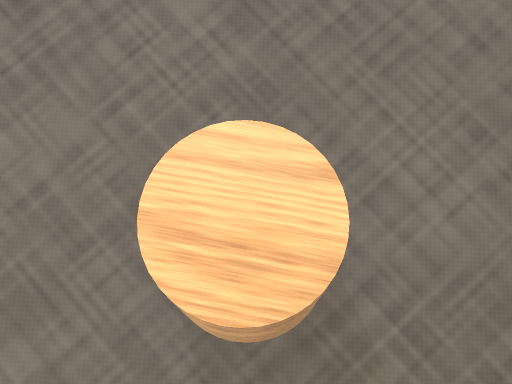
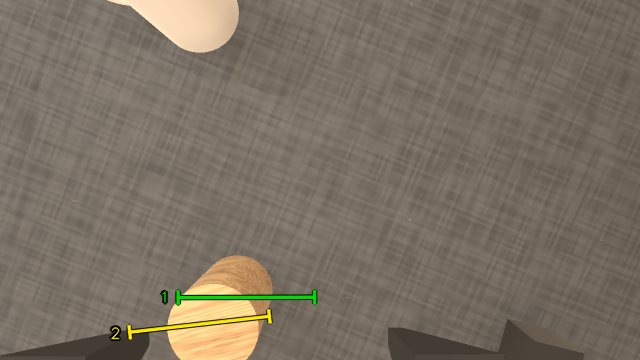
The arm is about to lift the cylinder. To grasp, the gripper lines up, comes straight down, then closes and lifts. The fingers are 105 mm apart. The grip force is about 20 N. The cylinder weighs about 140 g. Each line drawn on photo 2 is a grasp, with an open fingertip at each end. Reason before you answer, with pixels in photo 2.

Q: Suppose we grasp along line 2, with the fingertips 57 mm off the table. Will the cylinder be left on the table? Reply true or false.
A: Open fingertips: (129, 332) and (269, 316)
Way in: clear.
The fingers overlap it by 20 mm from their tips.
Width at the pads: 62 mm
Once gripped, the pads press on it head-on.
Weight: about 140 g
Center of mass: (227, 306), 4 mm horizontally from the middle of where it's gripped
The pads can hold that.
Answer: false
